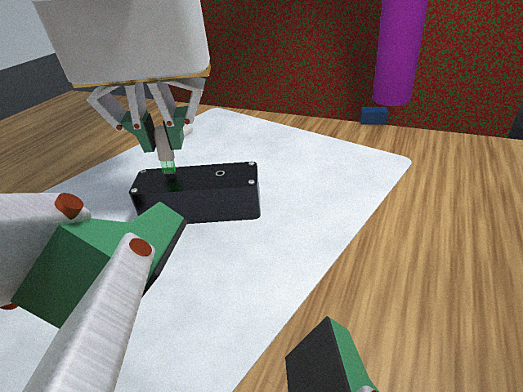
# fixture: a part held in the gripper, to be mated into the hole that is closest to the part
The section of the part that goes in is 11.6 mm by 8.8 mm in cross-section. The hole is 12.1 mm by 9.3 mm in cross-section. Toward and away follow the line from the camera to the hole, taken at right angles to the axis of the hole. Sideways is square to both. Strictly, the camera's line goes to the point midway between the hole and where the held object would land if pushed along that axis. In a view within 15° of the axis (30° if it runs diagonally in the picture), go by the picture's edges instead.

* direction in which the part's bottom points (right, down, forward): [0.00, 0.84, 0.55]
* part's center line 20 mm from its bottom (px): (166, 154)
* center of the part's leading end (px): (169, 172)

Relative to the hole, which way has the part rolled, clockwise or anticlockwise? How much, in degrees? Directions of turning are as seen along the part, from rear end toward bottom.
Can't tell exactly from this view: somewhere between 20° clockwise and 18° anticlockwise. A closer look or another angle would help.
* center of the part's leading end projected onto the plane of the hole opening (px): (170, 176)
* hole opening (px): (170, 176)

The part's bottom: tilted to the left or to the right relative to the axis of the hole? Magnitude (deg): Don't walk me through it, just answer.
5° left

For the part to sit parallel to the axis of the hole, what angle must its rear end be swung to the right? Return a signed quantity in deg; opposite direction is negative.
-5

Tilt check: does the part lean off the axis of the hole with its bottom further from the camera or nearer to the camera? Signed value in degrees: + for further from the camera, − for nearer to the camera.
-2
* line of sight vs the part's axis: 62°
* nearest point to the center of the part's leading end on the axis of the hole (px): (169, 172)
